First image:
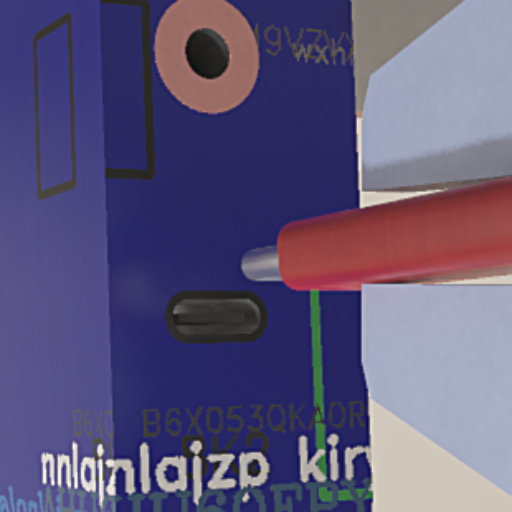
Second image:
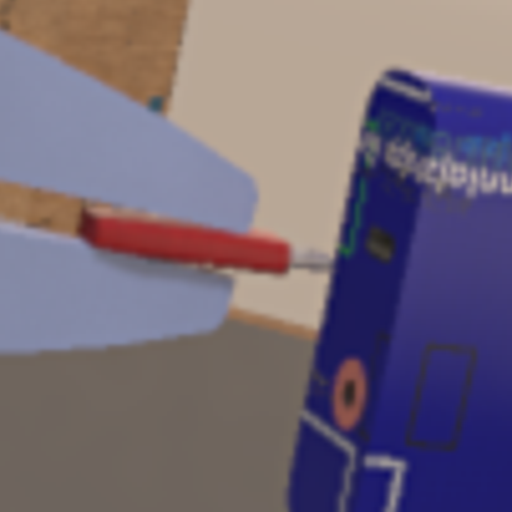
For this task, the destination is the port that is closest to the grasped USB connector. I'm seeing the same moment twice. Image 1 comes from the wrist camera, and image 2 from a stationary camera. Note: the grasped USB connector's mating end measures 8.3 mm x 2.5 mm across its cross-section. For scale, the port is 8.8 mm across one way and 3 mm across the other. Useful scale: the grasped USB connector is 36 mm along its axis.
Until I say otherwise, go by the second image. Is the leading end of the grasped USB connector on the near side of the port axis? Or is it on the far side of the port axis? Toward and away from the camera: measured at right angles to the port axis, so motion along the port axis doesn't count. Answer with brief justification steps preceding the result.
The second image: leading end at (321, 259), port at (380, 244)
The first image: leading end at (283, 265), port at (217, 316)
Let g be the gap along the axis, d the offset away from the second image's camera, and s the offset downward in the second image
s ≈ 3.5 mm
In the second image it looks 8.2 mm out along the axis: 0.91 g + 0.42 d = 8.2
In the first image it looks 5.8 mm out along the axis: 0.53 g + 0.85 d - 0.07 s = 5.8
Solving: g = 8.0 mm, d = 2.1 mm
=> Far side
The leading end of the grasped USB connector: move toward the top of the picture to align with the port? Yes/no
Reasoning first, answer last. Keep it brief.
Leading end at (321, 259), port at (380, 244)
Gap along the axis ≈ 8.1 mm
Pushed straight in, it lands at (371, 266)
Its miss has a component of 23.4 px toward the bottom of the picture
Scale that way ≈ 6.76 px/mm
Offset = 23.4 / 6.76 = 3.5 mm
=> Yes
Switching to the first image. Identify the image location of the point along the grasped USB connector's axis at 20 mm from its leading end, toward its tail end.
(455, 237)
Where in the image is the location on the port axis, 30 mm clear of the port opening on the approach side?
(460, 291)
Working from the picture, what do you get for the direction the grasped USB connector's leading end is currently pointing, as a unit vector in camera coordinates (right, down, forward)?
[-0.39, 0.07, 0.92]
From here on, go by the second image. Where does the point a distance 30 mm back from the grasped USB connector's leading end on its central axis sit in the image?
(126, 232)
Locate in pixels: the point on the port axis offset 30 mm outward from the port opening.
(188, 216)
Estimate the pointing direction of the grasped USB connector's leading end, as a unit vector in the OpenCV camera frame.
[0.87, 0.11, 0.49]
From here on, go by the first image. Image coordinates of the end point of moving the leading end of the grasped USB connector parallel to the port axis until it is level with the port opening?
(230, 273)
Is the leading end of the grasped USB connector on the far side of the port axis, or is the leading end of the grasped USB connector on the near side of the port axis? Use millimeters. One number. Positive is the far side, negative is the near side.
1.9
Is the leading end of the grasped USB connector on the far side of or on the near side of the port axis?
Far side
